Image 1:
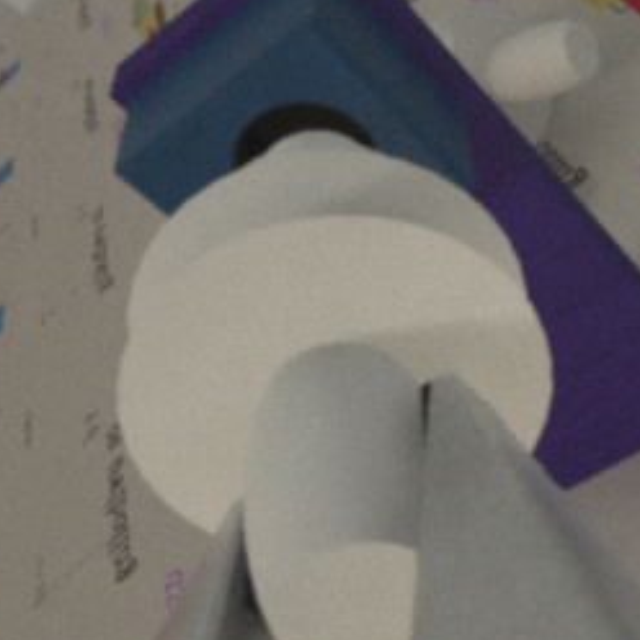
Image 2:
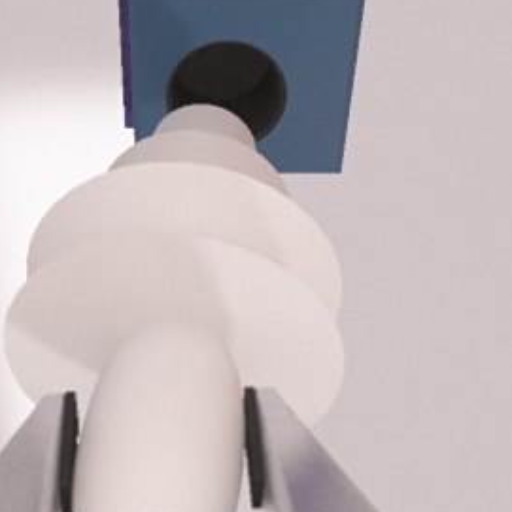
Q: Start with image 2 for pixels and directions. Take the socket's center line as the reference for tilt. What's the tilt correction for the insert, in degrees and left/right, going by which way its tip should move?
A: 7.8° left

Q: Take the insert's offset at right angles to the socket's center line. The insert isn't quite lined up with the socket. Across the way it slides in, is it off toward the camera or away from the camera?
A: away

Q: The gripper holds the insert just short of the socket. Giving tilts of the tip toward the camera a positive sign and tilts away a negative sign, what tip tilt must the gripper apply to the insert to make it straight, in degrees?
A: -2.3°

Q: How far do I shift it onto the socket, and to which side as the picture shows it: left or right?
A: 5.1 mm to the right

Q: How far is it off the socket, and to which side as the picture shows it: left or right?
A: 5.1 mm to the left
